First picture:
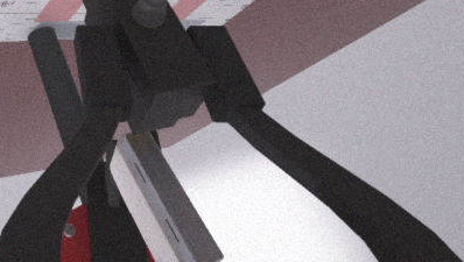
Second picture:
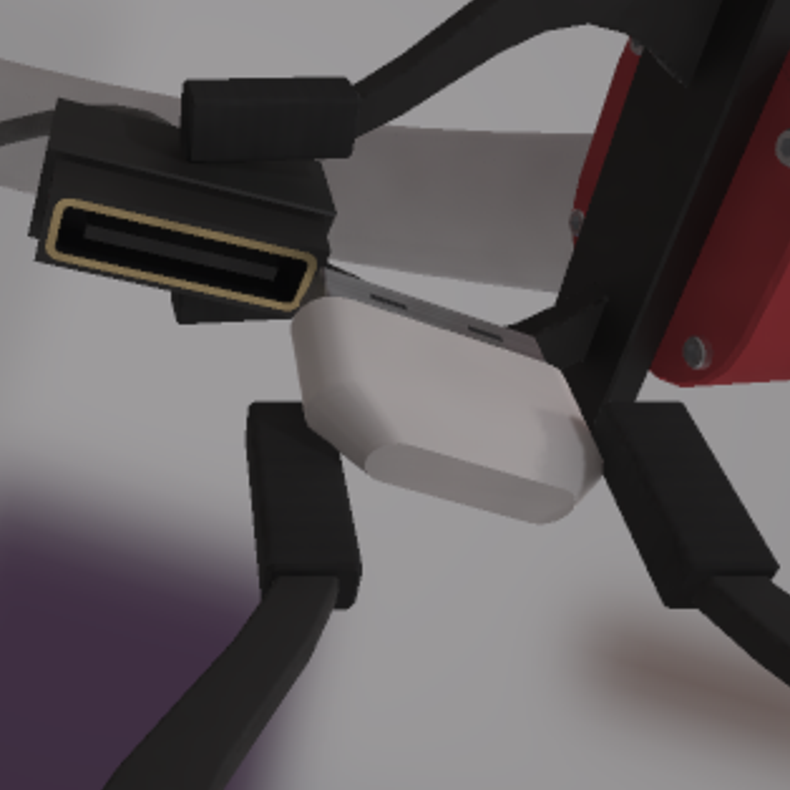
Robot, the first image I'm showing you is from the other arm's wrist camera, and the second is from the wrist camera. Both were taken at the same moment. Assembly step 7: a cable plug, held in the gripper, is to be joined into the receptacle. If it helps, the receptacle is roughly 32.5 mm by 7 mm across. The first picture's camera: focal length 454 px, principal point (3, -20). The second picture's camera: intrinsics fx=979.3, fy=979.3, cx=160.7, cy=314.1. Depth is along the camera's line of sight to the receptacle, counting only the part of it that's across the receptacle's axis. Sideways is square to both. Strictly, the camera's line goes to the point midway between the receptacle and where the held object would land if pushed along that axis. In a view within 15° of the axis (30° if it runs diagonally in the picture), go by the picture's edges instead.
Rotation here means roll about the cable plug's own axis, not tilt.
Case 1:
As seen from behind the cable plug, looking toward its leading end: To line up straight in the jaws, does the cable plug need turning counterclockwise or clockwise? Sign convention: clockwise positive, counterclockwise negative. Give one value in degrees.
-21
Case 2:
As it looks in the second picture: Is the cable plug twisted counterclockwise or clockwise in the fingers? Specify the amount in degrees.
Clockwise, 21 deg
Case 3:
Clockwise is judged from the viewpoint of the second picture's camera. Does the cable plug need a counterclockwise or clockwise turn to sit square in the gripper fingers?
Counterclockwise
